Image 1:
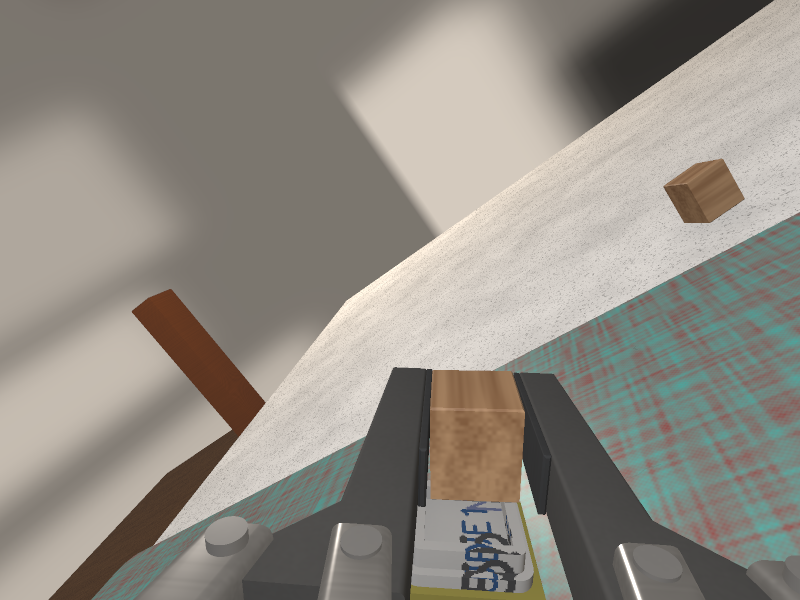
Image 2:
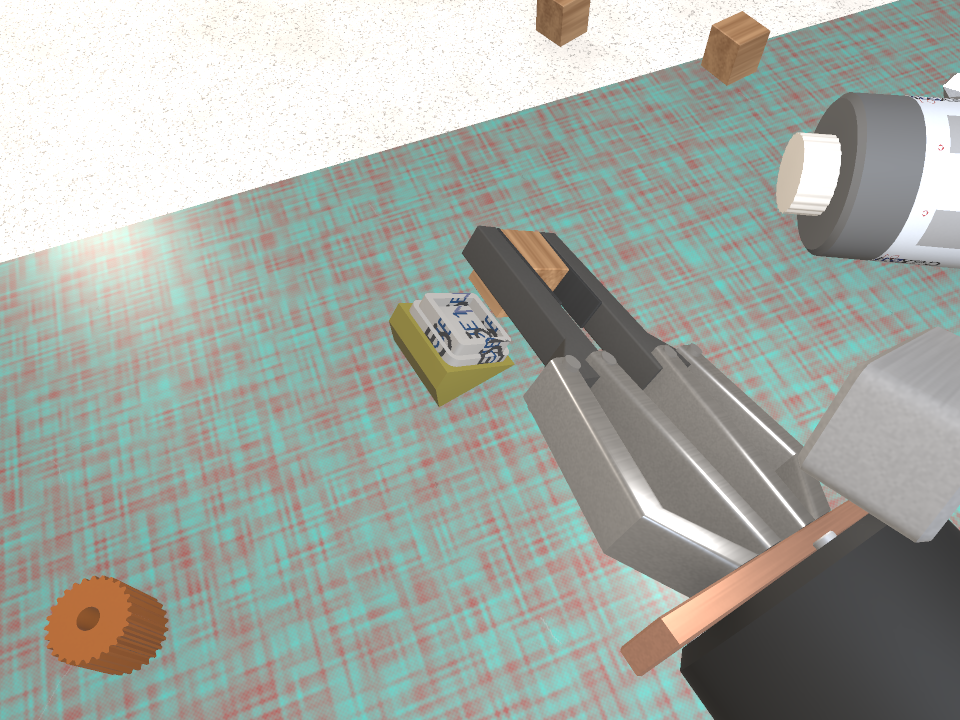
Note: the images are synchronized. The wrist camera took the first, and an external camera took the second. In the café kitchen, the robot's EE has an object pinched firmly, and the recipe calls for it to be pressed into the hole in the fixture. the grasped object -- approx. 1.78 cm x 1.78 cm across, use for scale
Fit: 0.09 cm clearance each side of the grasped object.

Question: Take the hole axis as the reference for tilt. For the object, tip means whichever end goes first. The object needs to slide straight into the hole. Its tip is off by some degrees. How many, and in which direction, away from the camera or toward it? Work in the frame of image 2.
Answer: 3 degrees, away from the camera.

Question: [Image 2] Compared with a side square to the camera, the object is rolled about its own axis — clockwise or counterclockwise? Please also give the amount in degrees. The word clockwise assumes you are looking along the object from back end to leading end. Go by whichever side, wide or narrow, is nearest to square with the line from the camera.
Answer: clockwise, 34°

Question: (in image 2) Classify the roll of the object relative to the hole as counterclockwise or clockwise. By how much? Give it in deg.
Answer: clockwise, 1°

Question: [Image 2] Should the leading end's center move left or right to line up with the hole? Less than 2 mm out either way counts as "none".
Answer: left

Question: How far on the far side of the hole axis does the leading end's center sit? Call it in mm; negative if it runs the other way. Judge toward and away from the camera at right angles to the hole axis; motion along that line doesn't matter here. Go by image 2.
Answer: -3.4

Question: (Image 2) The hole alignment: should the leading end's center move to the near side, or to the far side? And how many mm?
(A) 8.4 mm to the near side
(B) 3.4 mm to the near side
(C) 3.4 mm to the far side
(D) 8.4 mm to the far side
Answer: C

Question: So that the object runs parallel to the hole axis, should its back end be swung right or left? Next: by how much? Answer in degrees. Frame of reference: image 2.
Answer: left, 1°
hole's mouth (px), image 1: (465, 513)
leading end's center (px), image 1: (472, 474)
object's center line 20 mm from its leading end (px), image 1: (474, 392)
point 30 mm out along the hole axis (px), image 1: (471, 399)
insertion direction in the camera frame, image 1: [-0.01, 0.97, 0.26]
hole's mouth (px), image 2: (468, 317)
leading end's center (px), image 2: (501, 297)
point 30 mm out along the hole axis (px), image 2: (512, 248)
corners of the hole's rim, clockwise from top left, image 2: (432, 298), (473, 297), (503, 336), (462, 339)
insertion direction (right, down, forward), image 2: [-0.48, 0.69, 0.55]
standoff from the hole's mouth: 15.1 mm
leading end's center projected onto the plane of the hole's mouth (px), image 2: (479, 330)
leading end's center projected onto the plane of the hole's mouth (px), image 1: (468, 532)
